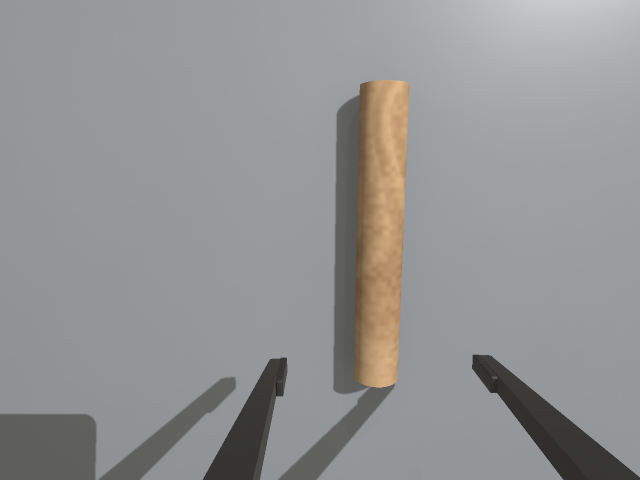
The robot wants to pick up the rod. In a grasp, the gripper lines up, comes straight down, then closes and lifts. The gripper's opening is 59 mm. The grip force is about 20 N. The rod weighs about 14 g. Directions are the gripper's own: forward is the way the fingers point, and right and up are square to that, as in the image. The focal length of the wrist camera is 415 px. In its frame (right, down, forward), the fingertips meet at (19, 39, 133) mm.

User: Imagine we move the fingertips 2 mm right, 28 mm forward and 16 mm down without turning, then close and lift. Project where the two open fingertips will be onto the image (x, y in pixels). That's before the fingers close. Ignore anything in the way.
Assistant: (300, 368) and (450, 366)

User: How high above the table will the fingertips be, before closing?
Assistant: 6 mm

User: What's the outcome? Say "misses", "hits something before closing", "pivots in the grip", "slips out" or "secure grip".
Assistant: secure grip

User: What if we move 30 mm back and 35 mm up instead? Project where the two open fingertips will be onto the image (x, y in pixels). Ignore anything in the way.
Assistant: (271, 282) and (524, 278)

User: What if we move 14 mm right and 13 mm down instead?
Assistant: (330, 400) and (512, 397)

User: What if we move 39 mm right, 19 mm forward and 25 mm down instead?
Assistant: (397, 401) and (555, 399)

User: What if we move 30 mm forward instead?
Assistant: (293, 328) and (444, 325)
